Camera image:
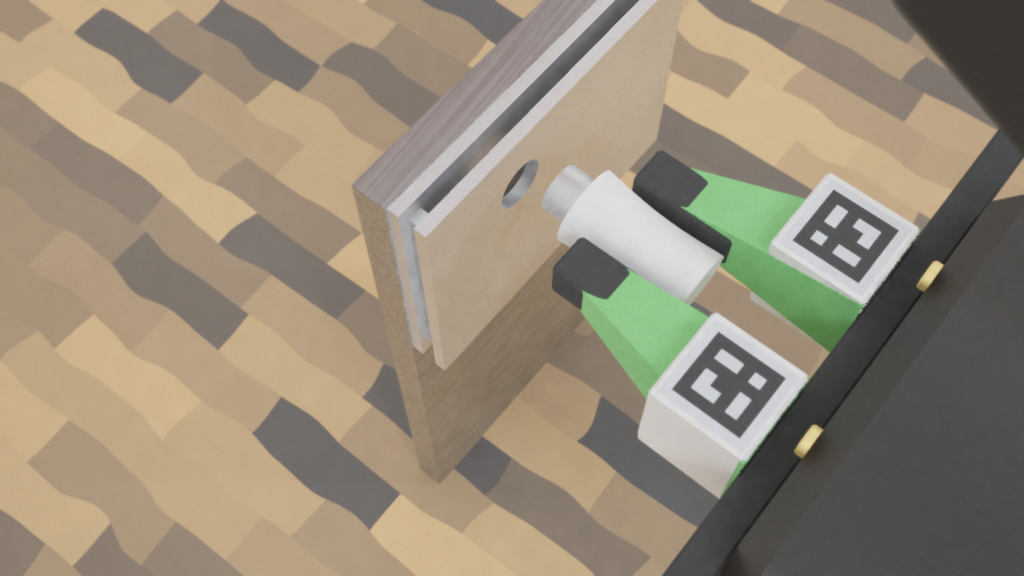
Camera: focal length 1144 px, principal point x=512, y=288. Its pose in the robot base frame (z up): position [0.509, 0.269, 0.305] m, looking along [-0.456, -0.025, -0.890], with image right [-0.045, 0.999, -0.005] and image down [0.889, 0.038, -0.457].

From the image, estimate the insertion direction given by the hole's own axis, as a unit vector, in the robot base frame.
[-0.60, -0.80, 0.00]
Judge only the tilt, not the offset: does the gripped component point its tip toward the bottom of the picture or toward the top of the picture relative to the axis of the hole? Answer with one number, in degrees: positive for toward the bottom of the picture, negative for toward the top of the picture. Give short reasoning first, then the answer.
Tip at x=557, y=185
20 mm back along its center line: x=649, y=255
If it were straight, that would be at x=652, y=249
The difference has a component of 6.2 px toward the bottom of the picture
At about 6.04 px/mm, that's 6.2 / 6.04 = 1.0 mm
Its back end leans asin(1.0 / 20) = 3° that way, so its tip points toward the top of the picture
Answer: -3
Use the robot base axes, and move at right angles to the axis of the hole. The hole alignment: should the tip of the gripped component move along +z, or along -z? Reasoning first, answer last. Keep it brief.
Move toward the bottom of the picture ≈ 3.4 mm, along [0.72, -0.53, -0.45]
Move to the far side ≈ 5.6 mm, along [-0.36, 0.27, -0.89]
z: 3.4 × -0.45 + 5.6 × -0.89 = -6.5 mm
Answer: -z
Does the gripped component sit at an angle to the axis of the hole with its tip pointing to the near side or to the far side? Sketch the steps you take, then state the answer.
If it were straight, the gripped component would be seen about 72° from end-on
It's seen about 77° from end-on
Its back end leans 77 - 72 = 5° to the far side, so its tip points to the near side
Answer: Near side
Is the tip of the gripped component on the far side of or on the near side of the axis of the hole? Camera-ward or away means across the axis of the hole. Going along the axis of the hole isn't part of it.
Near side
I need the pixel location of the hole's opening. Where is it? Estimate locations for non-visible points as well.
x=520, y=183
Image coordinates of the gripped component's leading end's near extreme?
x=552, y=181
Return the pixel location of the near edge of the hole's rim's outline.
x=512, y=178
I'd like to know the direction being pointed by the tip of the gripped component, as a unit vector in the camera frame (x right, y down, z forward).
[-0.77, -0.61, 0.21]
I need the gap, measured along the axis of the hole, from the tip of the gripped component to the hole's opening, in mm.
7.7 mm
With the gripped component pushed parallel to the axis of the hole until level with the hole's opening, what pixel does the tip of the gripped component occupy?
x=522, y=161
